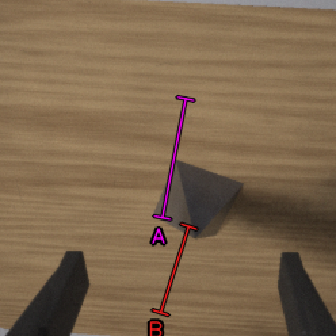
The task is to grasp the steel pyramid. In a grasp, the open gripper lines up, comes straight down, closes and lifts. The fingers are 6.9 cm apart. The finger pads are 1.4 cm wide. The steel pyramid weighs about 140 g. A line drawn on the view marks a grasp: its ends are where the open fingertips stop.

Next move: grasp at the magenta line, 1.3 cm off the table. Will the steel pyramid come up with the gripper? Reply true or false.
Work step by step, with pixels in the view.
Open fingertips: (162, 217) and (185, 98)
Way in: a finger hits the steel pyramid at (175, 227).
Answer: false
